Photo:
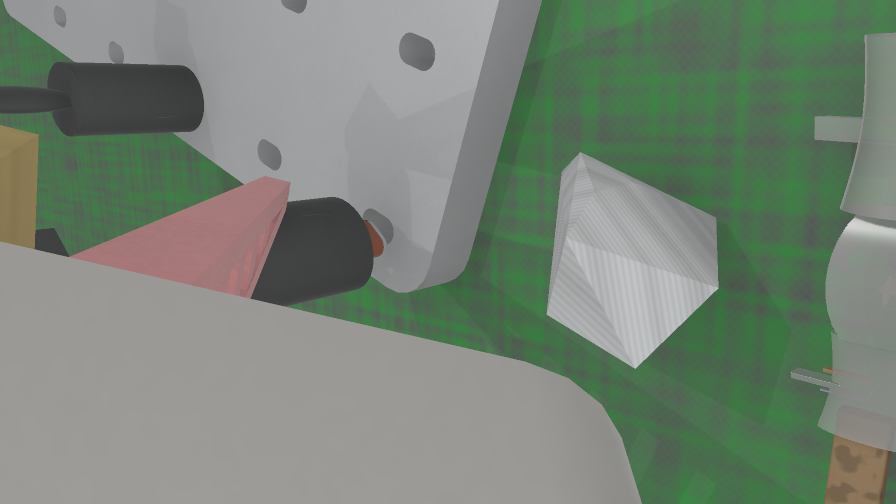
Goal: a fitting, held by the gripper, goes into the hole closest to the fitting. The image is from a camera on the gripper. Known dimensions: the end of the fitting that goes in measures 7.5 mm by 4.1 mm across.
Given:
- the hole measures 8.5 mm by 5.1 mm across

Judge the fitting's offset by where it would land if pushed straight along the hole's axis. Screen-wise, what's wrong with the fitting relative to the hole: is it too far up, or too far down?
It's too far down on the screen.
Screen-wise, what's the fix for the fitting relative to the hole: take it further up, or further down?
Take it further up on the screen.
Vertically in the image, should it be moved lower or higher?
Higher
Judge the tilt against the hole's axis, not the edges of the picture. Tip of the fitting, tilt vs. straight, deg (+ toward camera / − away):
-2°
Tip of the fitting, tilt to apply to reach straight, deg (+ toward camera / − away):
2°
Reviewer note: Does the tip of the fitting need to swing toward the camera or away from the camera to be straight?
The tip needs to swing 2° toward the camera.
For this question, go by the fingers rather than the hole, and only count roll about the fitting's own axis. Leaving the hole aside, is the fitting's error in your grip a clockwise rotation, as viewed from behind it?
Yes
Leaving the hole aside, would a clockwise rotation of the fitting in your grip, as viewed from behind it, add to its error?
Yes
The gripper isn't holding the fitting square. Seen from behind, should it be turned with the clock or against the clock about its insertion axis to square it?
It should be turned against the clock.
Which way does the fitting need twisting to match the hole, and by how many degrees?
Counterclockwise, 21°
